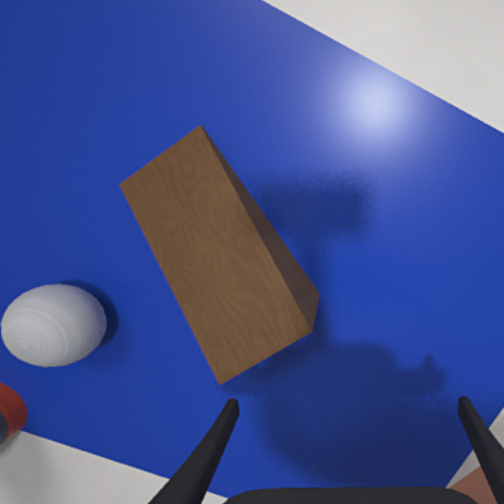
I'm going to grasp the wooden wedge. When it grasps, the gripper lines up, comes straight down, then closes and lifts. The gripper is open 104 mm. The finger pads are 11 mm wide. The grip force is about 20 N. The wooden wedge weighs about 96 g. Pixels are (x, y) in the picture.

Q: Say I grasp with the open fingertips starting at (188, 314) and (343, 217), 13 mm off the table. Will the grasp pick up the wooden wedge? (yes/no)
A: yes
